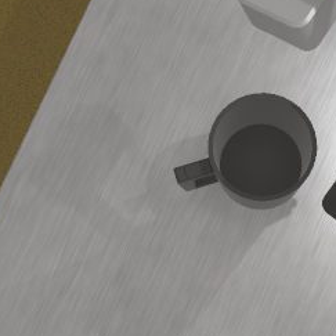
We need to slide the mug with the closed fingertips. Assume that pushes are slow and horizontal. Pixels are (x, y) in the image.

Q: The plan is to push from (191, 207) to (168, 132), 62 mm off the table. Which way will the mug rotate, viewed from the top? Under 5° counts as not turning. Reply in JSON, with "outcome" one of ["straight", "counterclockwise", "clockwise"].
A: {"outcome": "clockwise"}
